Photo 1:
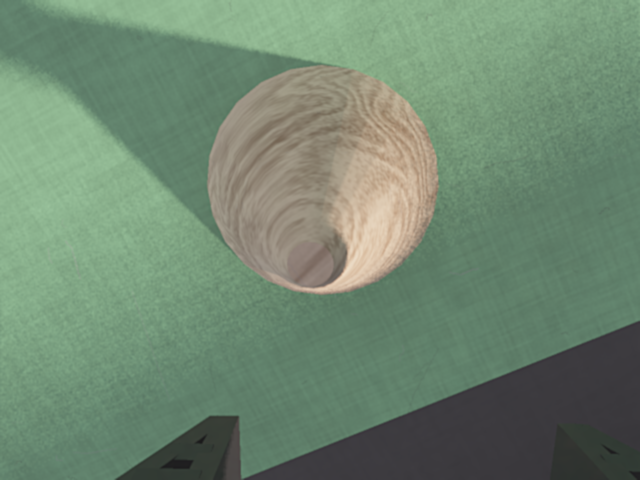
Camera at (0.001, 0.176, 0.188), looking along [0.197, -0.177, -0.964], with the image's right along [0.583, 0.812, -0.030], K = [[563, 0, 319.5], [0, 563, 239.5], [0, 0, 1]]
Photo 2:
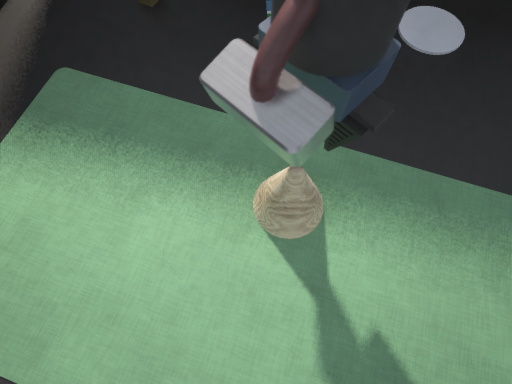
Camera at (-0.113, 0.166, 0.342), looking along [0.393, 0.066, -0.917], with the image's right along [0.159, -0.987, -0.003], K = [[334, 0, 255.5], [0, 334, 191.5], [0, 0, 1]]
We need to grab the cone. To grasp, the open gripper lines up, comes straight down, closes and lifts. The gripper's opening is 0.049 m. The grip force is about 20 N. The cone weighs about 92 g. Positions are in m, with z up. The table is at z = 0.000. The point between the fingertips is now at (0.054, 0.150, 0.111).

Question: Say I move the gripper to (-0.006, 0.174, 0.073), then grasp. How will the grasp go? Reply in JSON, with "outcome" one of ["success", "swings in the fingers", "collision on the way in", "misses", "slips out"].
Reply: {"outcome": "misses"}
